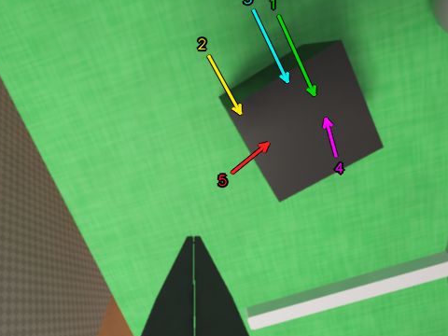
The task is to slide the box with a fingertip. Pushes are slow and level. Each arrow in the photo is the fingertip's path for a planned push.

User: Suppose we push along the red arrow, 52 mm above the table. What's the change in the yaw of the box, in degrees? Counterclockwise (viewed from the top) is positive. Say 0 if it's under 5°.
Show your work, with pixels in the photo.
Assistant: The push goes from [232, 172] to [267, 143].
In the photo, it goes mostly right.
The center of mass is at [291, 119]. Projected to the push's height, it's at [296, 122].
The push's line passes through the center of mass.
Pushing right, through the center of mass, slides it with almost no turn.
Answer: 0
